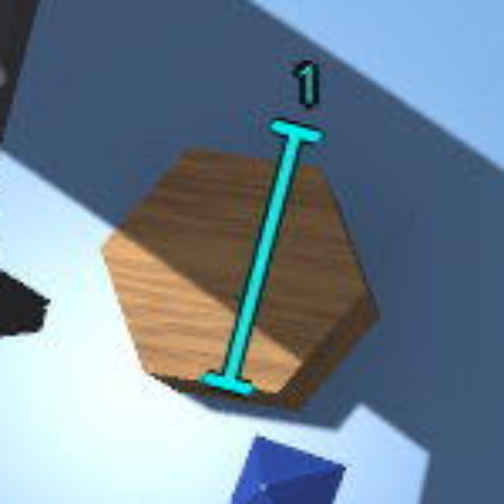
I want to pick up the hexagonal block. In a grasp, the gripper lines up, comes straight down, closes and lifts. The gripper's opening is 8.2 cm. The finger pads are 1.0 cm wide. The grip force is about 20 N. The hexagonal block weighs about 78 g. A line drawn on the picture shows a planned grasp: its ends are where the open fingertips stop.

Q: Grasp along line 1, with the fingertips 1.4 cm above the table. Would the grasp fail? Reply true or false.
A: true
